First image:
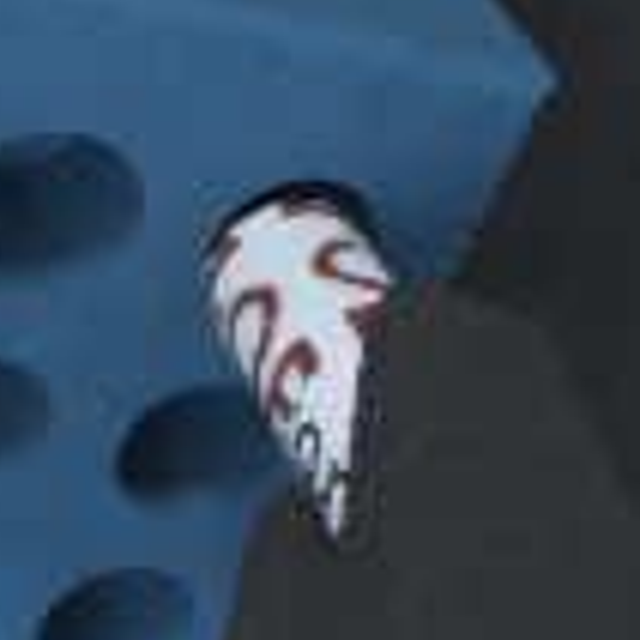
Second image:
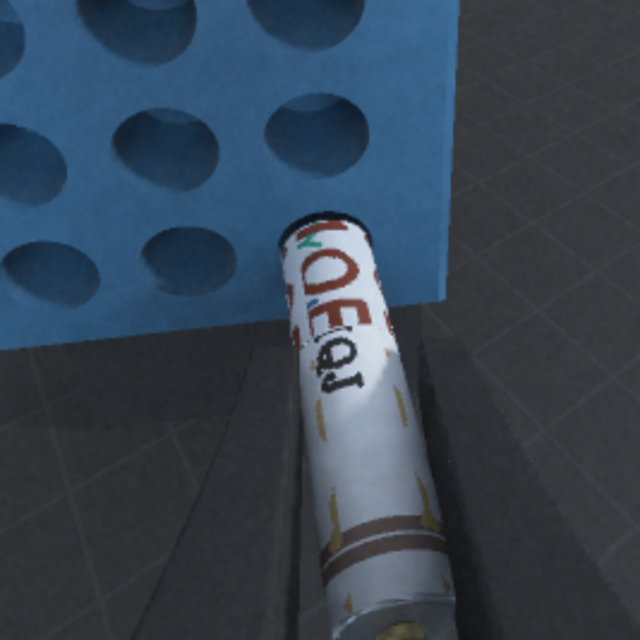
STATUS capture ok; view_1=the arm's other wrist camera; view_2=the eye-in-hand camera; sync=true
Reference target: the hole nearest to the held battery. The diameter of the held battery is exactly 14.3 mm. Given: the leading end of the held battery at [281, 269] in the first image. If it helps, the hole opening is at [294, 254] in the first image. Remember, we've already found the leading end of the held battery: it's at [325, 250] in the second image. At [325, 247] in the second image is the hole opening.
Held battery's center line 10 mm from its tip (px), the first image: [326, 338]
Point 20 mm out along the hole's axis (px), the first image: [370, 406]
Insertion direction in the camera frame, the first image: [-0.33, -0.50, 0.80]
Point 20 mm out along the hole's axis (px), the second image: [338, 351]
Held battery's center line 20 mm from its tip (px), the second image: [347, 360]
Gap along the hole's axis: 0.0025 m
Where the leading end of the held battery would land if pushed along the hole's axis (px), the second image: [323, 239]
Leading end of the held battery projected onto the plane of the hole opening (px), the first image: [273, 252]
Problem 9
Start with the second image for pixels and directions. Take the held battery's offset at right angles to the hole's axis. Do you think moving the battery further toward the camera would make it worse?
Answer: Yes
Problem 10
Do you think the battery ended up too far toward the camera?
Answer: Yes
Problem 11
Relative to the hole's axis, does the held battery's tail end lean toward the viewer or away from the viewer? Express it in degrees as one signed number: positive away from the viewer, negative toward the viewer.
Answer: 3
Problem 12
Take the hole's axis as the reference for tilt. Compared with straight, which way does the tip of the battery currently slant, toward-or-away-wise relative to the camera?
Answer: Toward the camera
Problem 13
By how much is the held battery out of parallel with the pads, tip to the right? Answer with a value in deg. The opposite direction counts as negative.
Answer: -7
